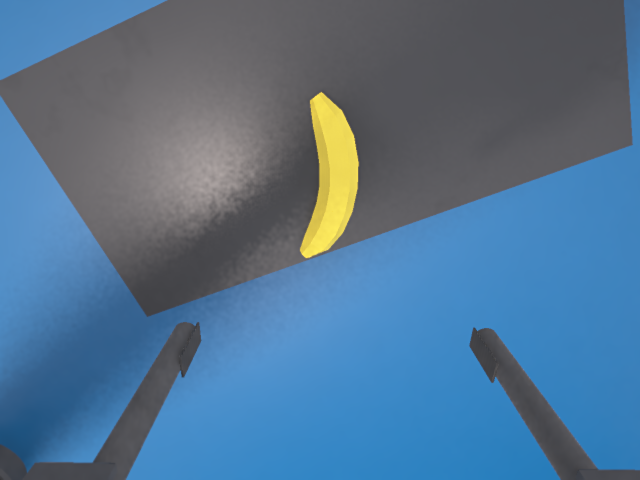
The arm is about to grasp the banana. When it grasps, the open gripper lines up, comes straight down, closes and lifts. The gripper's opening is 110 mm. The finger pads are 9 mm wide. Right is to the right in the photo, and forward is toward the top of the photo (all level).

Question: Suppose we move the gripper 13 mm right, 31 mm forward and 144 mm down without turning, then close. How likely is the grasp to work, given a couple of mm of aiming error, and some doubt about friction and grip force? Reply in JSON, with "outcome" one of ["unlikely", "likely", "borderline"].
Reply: {"outcome": "borderline"}

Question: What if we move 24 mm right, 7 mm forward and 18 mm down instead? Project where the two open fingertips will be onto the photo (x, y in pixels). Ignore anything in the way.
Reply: (265, 293) and (511, 298)

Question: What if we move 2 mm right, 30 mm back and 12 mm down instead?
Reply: (221, 369) and (455, 374)

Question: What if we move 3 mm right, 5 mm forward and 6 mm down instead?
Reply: (211, 312) and (475, 318)

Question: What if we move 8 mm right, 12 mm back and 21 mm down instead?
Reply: (234, 324) and (466, 329)

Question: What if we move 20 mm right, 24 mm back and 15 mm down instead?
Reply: (259, 354) and (493, 358)

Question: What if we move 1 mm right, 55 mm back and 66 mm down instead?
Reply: (243, 340) and (418, 344)

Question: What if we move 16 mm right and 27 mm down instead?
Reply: (252, 297) and (483, 301)

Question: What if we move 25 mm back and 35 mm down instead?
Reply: (226, 330) and (437, 335)
